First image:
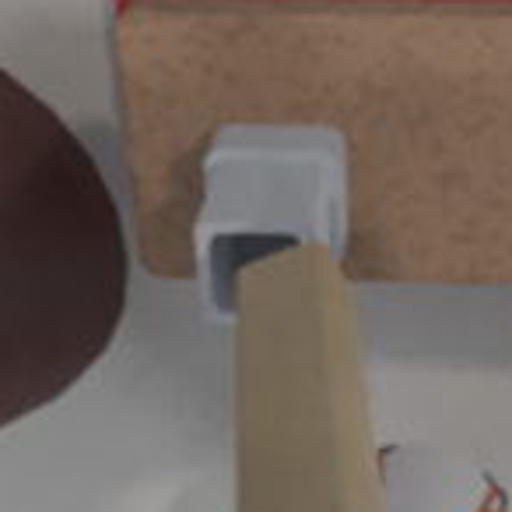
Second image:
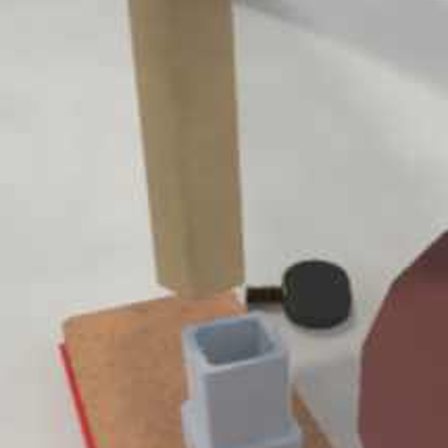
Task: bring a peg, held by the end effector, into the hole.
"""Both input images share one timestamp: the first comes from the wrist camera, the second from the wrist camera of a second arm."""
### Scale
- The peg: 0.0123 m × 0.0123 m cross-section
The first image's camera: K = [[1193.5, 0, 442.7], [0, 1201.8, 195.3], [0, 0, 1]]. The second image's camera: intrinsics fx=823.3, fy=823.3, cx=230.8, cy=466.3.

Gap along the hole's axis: 0.9 cm
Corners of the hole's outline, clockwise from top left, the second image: (191, 330), (256, 316), (279, 351), (210, 367)
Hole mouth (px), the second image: (234, 340)
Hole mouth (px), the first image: (257, 274)
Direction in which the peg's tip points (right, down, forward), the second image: [0.05, 0.84, 0.53]
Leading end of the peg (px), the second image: (201, 284)
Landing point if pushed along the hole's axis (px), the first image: (303, 252)
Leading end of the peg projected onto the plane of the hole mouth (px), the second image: (205, 327)
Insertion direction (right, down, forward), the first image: [0.00, -0.47, 0.88]
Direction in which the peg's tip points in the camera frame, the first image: [-0.15, -0.51, 0.85]

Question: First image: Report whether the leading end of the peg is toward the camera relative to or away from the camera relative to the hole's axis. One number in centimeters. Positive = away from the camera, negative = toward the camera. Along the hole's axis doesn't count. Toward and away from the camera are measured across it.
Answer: -0.5
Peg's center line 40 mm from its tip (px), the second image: (181, 29)

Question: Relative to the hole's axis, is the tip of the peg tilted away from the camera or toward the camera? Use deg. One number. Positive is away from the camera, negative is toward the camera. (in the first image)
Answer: -1
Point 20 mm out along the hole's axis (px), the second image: (227, 236)

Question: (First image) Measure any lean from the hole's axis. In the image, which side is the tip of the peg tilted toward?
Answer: Left

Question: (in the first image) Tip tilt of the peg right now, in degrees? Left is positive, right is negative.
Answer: +9°
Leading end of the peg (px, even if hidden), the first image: (295, 287)

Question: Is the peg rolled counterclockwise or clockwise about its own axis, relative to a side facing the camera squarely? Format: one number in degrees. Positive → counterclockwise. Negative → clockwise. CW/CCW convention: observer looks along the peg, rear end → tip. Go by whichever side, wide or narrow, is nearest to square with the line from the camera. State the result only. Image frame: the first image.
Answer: 19

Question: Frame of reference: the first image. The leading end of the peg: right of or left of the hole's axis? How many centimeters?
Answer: Right, 0.5 cm

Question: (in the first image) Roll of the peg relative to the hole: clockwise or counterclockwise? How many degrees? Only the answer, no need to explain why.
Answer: Counterclockwise, 21°
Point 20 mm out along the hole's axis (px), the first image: (234, 362)

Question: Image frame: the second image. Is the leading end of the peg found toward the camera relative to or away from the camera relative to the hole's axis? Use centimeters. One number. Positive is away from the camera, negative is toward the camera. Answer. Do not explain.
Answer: 0.5

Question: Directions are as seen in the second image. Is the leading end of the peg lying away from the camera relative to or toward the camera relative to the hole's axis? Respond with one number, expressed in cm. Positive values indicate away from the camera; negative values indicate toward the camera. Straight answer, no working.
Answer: 0.5

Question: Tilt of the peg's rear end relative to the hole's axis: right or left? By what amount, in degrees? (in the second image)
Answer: Right, 1°
